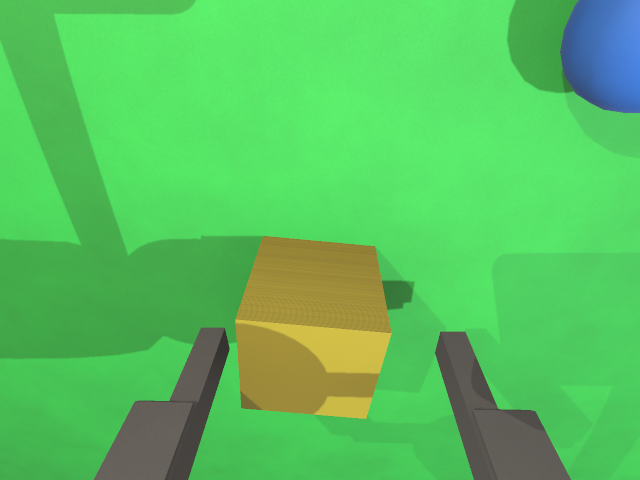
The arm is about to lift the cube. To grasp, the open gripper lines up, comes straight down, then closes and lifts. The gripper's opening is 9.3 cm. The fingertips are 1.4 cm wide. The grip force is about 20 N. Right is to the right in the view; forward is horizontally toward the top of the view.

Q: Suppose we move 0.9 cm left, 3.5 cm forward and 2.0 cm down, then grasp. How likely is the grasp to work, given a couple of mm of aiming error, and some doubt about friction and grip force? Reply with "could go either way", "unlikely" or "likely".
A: unlikely

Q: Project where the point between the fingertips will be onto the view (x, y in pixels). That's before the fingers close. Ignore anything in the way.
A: (312, 248)

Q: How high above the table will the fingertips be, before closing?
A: 1.4 cm
